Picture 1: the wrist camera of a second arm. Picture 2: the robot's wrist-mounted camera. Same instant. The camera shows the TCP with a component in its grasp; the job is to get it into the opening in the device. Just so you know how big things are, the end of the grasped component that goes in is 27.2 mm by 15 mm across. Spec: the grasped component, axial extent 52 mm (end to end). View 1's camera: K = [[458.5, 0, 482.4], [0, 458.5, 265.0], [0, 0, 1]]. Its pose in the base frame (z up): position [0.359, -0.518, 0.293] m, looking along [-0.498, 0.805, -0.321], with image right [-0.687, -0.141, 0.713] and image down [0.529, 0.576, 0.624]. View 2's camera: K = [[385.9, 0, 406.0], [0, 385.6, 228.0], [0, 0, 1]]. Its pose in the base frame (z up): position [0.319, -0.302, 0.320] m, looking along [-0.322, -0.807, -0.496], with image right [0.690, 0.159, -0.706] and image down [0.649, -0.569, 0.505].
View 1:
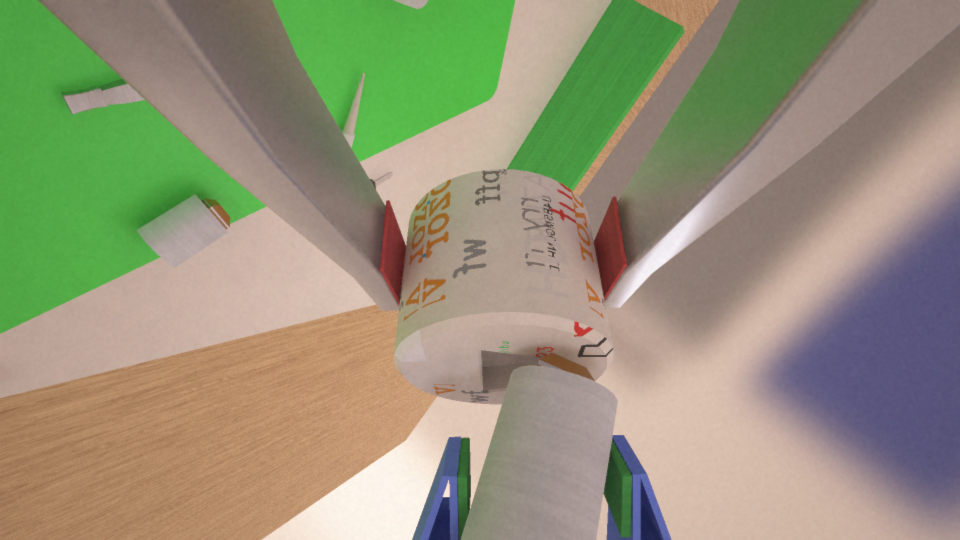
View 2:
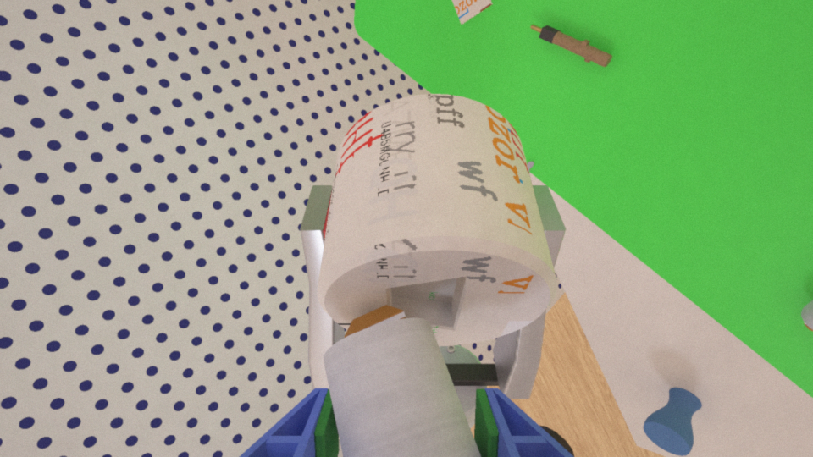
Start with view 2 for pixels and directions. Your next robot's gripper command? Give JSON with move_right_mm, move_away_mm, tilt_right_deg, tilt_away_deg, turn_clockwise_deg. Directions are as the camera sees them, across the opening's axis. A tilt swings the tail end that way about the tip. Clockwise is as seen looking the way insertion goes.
{"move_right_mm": 14.1, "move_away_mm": -6.4, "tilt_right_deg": -18, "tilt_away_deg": 0, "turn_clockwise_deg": 0}
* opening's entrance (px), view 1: x=513, y=373
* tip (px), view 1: x=566, y=370
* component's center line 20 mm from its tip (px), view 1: x=549, y=442
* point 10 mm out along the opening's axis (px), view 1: x=515, y=408
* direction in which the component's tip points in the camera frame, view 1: [0.31, -0.78, 0.55]
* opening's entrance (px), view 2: x=424, y=306
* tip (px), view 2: x=371, y=322
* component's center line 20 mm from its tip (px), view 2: x=393, y=396
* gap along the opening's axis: 1.7 mm
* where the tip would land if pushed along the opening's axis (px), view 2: x=371, y=316
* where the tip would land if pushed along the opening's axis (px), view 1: x=565, y=364
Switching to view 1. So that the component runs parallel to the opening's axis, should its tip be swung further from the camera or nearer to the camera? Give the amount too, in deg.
3 degrees nearer
